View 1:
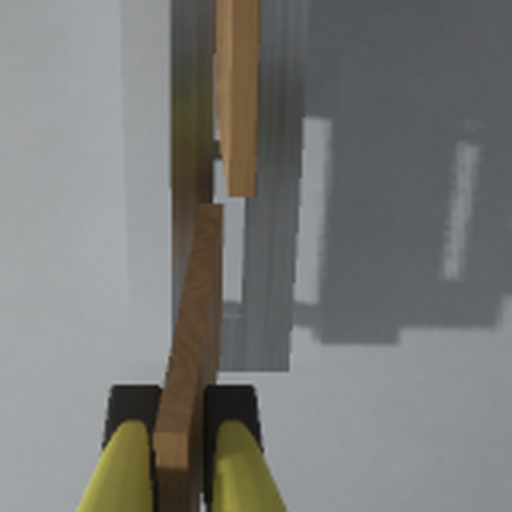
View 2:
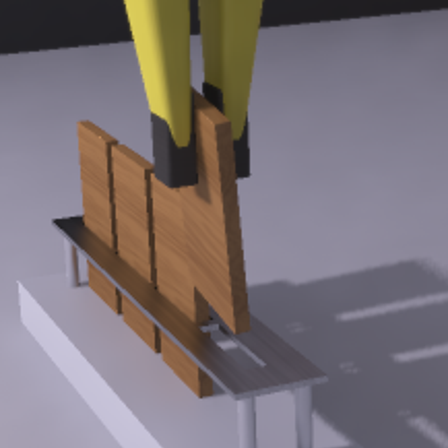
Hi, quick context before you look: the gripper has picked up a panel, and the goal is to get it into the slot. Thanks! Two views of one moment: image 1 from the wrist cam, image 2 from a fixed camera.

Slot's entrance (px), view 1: (228, 242)
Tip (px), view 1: (211, 278)
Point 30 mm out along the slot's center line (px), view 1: (235, 301)
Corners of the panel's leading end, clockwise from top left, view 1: (200, 202), (224, 203), (221, 346), (200, 345)
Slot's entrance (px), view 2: (231, 345)
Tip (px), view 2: (219, 305)
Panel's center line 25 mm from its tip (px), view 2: (211, 231)
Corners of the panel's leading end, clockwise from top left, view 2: (190, 280), (204, 276), (250, 331), (235, 335)
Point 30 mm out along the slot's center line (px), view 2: (227, 251)
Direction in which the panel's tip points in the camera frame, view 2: [0.07, 0.89, 0.46]
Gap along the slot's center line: 15 mm
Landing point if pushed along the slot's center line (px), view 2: (221, 350)
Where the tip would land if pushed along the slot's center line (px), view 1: (210, 251)

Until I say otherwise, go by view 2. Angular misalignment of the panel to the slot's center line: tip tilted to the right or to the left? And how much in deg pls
3° right

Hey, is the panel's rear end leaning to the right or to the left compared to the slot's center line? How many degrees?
3° left

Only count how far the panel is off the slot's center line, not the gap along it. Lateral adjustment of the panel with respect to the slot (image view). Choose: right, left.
Right

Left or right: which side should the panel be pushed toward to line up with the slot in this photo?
right

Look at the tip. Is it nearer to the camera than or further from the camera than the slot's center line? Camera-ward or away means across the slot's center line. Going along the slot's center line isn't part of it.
Nearer

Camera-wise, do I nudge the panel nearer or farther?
farther

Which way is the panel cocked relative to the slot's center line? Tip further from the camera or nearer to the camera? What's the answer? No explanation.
Further

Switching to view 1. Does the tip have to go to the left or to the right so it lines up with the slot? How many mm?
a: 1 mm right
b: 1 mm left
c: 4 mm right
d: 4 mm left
c

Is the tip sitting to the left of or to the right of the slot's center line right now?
Left
